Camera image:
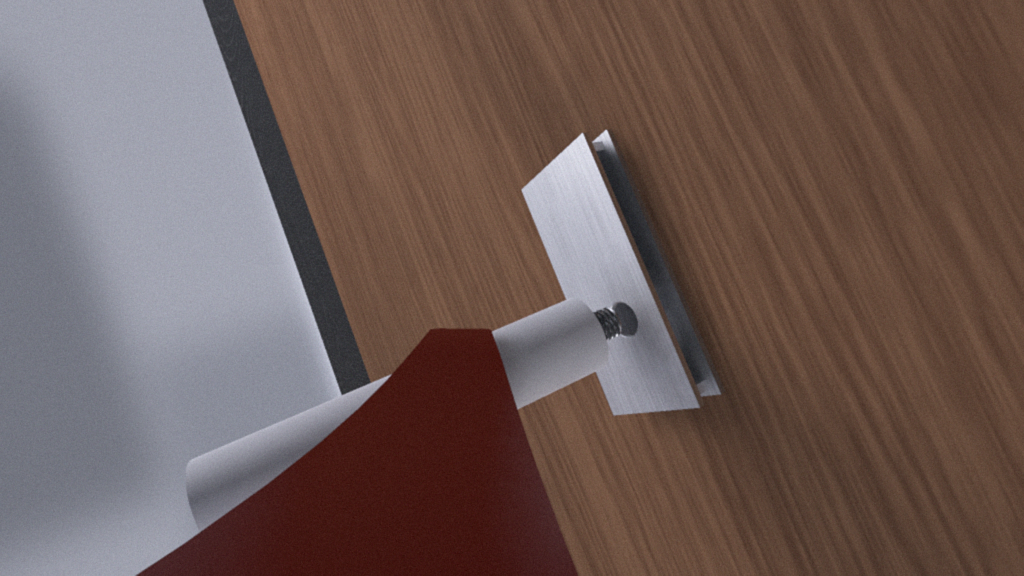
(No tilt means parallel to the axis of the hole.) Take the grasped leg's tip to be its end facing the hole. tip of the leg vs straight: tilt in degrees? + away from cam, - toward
-12°
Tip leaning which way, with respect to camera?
Toward the camera.
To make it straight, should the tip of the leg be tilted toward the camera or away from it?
The tip should be tilted 12° away from the camera.
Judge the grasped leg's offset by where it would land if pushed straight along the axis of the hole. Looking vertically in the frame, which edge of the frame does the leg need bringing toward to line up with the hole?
The bottom edge
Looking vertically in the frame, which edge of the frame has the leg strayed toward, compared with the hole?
The top edge
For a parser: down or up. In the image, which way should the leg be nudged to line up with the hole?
down
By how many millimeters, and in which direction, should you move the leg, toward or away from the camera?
1.7 mm away from the camera
